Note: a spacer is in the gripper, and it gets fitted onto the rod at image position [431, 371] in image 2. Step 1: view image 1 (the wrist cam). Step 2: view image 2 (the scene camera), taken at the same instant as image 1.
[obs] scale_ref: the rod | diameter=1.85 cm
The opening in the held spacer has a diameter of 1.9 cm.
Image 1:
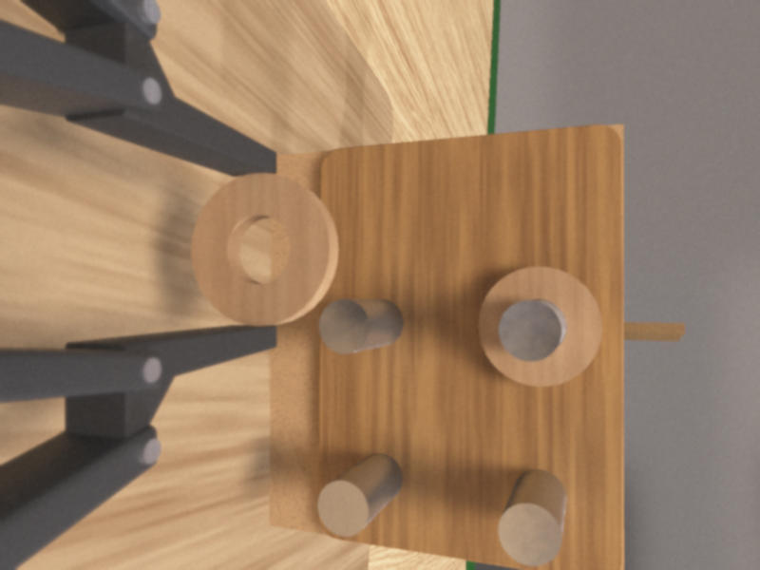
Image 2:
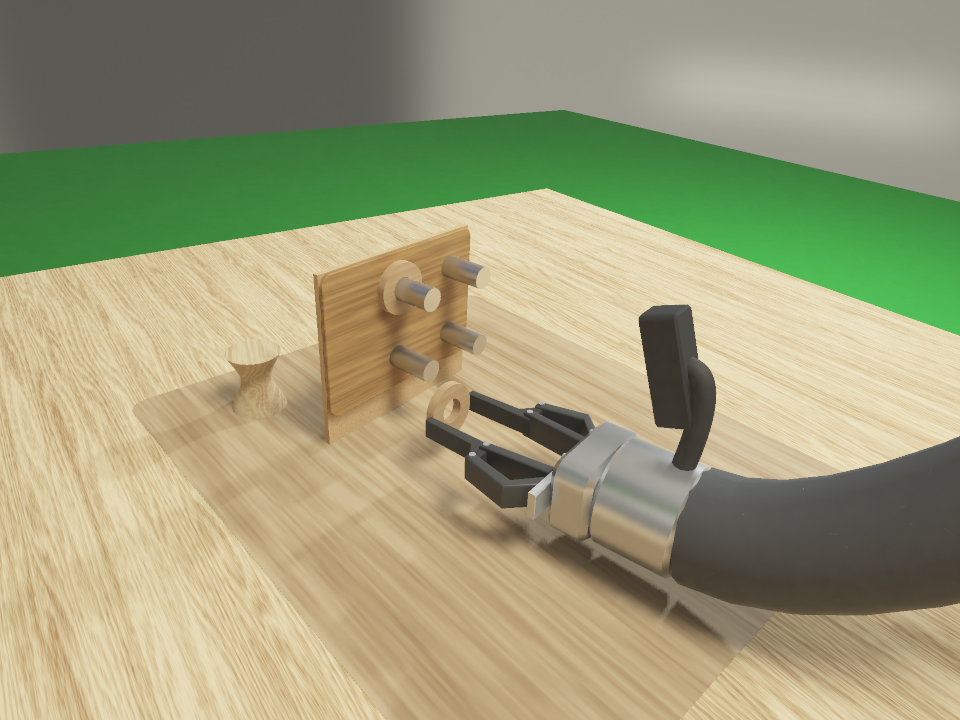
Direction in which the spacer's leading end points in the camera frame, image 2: [-0.78, -0.27, 0.56]
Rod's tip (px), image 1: (343, 326)
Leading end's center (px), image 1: (269, 251)
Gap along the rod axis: 34.6 mm
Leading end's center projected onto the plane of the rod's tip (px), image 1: (322, 259)
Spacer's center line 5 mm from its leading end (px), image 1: (261, 249)

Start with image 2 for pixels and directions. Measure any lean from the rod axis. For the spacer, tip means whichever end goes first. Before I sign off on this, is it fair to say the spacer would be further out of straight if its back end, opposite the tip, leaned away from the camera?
No

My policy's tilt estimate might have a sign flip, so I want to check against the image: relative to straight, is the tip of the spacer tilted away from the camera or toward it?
The tip is tilted away from the camera.
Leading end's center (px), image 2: (445, 408)
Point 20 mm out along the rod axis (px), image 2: (450, 380)
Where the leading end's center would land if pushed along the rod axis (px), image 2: (411, 391)
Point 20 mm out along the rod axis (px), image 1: (317, 329)
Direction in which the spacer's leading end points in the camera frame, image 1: [0.27, 0.01, 0.96]

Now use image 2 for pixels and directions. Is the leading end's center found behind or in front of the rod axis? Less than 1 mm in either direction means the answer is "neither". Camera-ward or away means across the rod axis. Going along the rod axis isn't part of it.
In front

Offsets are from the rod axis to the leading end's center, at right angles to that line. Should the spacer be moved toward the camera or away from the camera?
away from the camera

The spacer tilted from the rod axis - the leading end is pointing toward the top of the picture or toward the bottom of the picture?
Down

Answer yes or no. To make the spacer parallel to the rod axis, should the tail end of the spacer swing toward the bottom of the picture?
Yes
